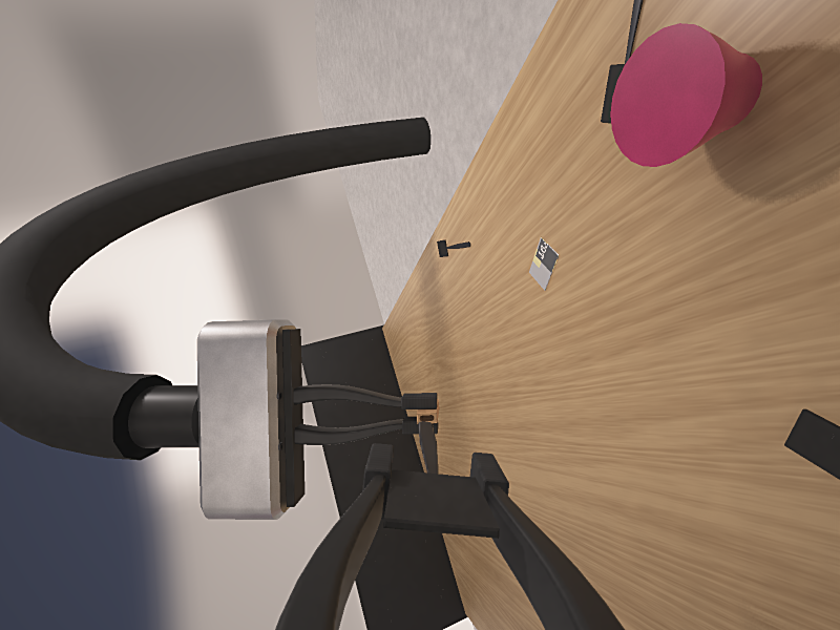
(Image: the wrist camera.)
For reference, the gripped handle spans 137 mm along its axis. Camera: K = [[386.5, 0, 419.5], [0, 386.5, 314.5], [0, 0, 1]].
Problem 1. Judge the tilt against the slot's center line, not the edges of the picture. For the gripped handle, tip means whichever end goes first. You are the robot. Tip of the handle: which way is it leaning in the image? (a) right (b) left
b
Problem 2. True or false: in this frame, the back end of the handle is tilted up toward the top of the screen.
True
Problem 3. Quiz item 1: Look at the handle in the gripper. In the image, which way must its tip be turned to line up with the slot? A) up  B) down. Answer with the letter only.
A
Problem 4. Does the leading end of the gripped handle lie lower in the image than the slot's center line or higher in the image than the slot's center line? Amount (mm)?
Higher, 2 mm
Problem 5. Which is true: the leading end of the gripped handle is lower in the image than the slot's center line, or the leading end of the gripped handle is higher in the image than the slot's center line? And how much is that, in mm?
Higher, 2 mm
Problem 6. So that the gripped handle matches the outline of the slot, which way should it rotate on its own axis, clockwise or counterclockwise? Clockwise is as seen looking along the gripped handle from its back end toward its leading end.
Counterclockwise
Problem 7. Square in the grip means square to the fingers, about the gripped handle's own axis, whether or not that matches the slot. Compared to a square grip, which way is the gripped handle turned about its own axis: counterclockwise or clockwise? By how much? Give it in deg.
0°
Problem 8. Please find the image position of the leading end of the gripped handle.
x=425, y=422
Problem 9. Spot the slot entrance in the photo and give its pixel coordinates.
x=426, y=418
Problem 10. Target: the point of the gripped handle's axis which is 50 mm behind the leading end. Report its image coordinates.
x=428, y=443
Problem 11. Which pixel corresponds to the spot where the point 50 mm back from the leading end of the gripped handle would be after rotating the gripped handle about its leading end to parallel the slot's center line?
x=418, y=450
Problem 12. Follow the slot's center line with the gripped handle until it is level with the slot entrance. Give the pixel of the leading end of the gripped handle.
x=427, y=415
